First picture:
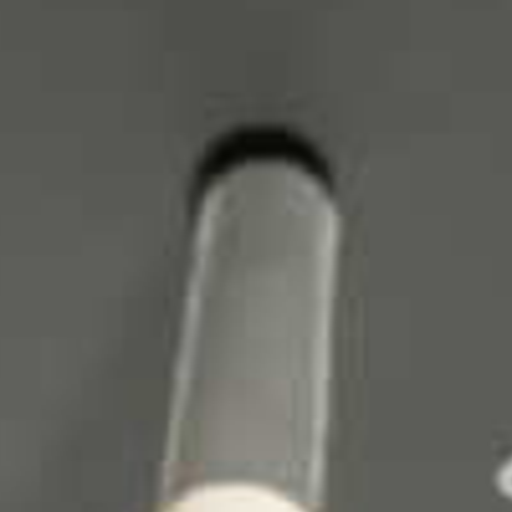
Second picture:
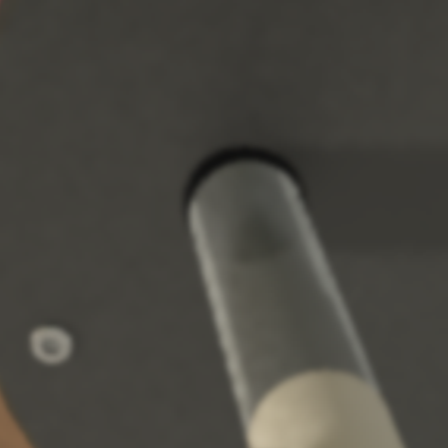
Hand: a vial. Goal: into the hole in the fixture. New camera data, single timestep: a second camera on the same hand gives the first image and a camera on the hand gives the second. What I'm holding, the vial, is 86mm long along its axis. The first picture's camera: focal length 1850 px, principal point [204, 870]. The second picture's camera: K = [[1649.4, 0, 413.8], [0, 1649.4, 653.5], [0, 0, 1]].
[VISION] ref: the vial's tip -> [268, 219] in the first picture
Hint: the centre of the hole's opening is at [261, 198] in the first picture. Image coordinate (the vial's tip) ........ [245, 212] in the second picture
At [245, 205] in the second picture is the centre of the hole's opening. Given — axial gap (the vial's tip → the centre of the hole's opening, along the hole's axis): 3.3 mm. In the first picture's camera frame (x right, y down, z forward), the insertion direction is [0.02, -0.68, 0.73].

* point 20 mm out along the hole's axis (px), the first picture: [261, 308]
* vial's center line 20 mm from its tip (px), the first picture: [255, 359]
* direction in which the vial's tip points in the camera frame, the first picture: [0.07, -0.76, 0.65]
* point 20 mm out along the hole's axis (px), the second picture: [248, 298]
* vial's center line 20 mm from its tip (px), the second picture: [276, 305]
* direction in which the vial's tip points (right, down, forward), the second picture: [-0.21, -0.61, 0.76]
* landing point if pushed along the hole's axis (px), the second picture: [245, 199]
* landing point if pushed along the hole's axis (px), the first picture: [268, 202]

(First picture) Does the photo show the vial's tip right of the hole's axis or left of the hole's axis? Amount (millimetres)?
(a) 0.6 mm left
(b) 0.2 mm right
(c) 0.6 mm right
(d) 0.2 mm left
c

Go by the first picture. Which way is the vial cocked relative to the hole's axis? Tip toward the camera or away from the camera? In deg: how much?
6 deg toward

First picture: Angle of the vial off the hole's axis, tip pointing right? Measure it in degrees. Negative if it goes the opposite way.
3

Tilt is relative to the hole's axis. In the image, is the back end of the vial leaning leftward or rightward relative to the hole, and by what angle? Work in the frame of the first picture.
Leftward, 3°

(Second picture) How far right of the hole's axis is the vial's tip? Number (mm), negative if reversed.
0.0
